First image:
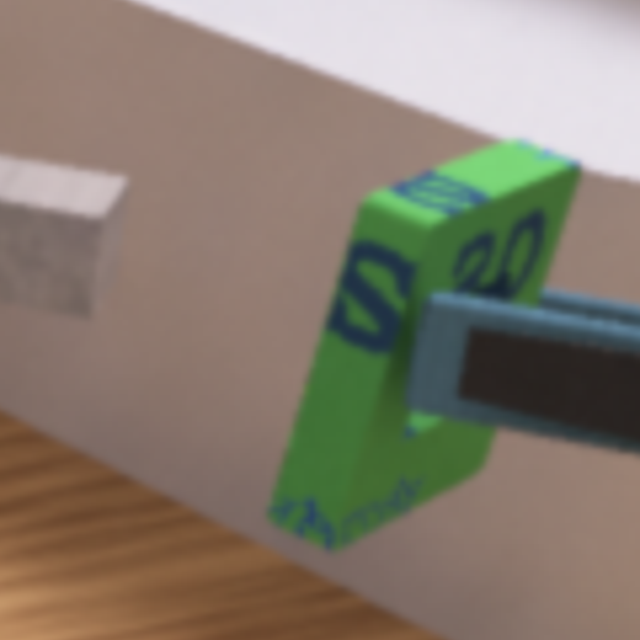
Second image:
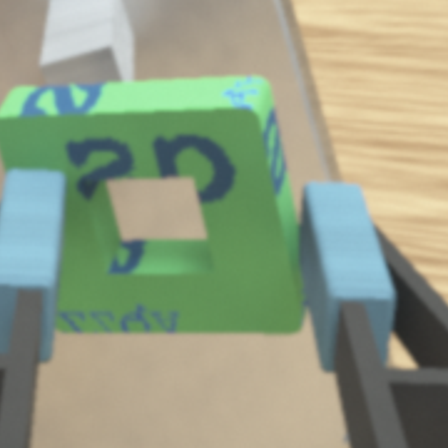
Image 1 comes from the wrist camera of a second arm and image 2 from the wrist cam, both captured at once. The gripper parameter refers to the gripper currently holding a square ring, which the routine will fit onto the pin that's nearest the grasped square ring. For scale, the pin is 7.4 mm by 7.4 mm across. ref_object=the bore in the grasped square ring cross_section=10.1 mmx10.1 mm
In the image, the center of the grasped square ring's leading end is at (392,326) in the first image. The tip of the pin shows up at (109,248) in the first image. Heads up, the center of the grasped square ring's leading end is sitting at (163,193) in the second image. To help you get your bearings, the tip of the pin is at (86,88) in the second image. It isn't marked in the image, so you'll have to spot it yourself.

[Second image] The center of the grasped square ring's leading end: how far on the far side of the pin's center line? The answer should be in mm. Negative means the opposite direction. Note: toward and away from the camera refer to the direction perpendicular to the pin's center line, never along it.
2.5

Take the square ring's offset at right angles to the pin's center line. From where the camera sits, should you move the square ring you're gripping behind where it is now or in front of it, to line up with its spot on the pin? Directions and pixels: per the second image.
In front

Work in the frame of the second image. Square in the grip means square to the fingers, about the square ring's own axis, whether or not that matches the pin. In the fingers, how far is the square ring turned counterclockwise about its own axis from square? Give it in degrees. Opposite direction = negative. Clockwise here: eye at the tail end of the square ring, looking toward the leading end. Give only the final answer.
16

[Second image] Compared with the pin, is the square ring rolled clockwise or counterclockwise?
clockwise

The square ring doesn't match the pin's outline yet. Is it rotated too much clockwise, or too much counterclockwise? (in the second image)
It's rotated too much clockwise.

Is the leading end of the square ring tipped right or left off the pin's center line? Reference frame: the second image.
right

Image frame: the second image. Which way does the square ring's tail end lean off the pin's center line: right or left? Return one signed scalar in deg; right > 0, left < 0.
-15

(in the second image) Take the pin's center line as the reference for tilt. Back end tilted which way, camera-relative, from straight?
Away from the camera.
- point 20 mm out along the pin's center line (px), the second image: (79,176)
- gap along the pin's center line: 18.2 mm
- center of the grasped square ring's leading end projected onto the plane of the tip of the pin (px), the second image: (160,112)
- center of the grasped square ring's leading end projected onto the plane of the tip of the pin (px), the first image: (124,277)
